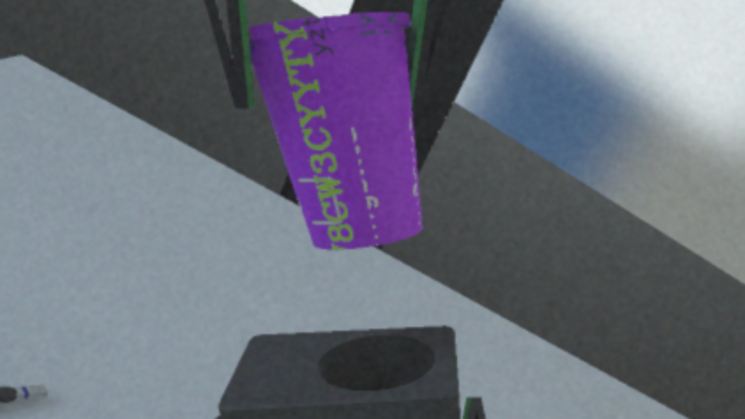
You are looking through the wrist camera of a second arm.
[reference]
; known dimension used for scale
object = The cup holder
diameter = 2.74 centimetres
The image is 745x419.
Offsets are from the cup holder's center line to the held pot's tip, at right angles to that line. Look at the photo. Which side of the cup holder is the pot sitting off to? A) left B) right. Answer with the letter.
B

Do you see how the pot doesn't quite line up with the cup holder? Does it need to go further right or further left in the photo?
It needs to go further left.

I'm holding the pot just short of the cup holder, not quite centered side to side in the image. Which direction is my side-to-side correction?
Leftward.

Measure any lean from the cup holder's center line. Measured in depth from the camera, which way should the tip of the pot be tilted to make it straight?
Away from the camera

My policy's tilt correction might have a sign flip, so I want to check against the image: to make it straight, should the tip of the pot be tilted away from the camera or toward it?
The tip should be tilted away from the camera.

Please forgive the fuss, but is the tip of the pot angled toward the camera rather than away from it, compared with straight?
Yes

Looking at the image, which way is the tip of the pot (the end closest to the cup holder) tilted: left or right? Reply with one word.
right

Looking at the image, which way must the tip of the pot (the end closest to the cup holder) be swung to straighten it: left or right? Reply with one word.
left

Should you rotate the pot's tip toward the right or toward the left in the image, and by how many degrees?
Toward the left, 5°

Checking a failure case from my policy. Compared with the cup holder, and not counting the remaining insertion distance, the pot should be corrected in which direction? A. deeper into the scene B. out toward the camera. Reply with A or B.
B
